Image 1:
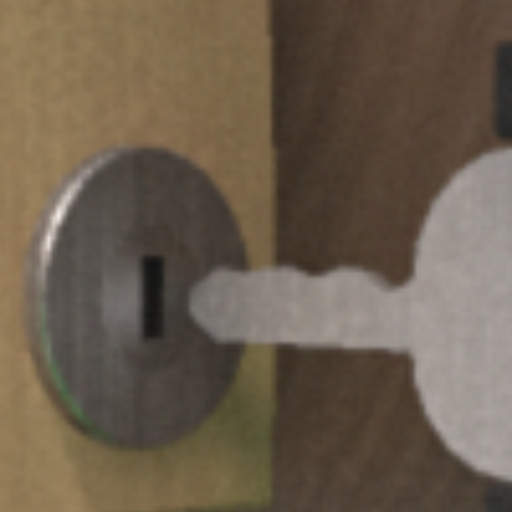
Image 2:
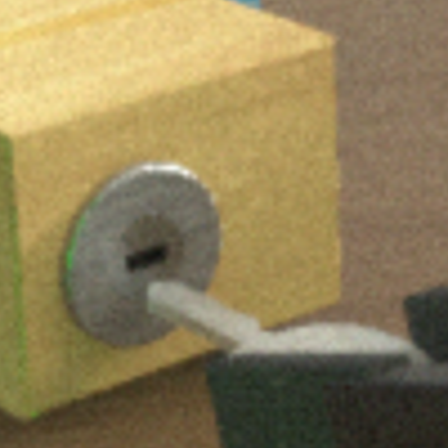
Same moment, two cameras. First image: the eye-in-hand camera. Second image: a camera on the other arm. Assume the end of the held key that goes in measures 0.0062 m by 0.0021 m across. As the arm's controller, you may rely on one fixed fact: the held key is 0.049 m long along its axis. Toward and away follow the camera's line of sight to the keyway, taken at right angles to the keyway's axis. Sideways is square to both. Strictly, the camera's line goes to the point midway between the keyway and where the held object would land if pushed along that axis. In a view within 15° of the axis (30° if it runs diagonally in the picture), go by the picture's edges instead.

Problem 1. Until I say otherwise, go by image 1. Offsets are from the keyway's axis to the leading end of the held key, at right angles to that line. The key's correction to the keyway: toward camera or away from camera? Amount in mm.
Toward camera, 4 mm.
